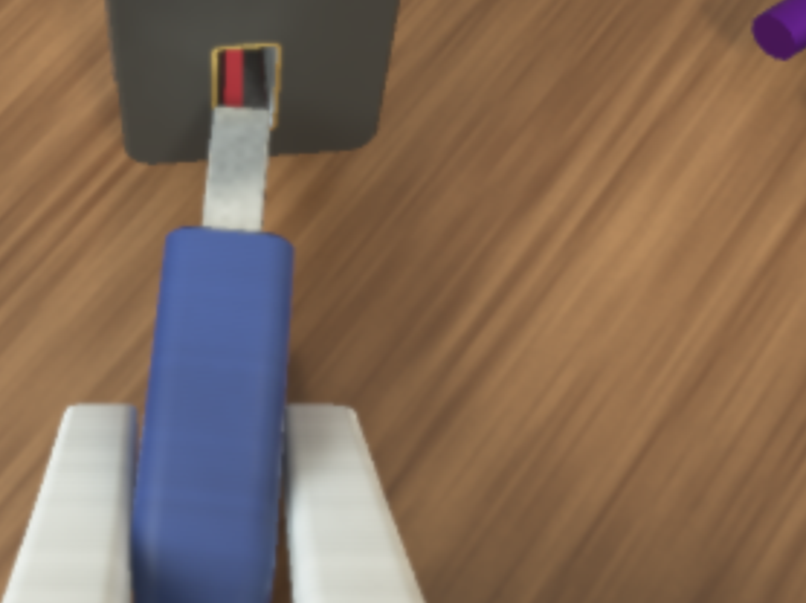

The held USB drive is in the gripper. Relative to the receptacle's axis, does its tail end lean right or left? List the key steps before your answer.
Tip at [241, 144]
30 mm back along its center line: [209, 501]
If it were straight, that would be at [281, 503]
The difference has a component of 72.1 px left
At about 13.99 px/mm, that's 72.1 / 13.99 = 5.2 mm
Its tail end leans asin(5.2 / 30) = 10° that way, so its tip points right
=> left
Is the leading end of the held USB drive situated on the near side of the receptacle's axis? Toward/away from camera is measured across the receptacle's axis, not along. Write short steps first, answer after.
Tip at [241, 144], receptacle at [245, 90]
Gap along the axis ≈ 2.5 mm
Pushed straight in, it lands at [238, 119]
Its miss has a component of 28.3 px to the far side
Scale that way ≈ 6.43 px/mm
Offset = 28.3 / 6.43 = 4.4 mm
=> no
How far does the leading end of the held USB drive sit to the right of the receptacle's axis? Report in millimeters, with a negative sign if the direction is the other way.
-0.9
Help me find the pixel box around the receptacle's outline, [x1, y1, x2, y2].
[216, 45, 277, 131]
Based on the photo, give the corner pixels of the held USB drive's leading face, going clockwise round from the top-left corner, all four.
[214, 103], [270, 108], [266, 182], [214, 178]
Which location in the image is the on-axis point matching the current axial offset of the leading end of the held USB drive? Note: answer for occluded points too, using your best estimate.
[248, 116]
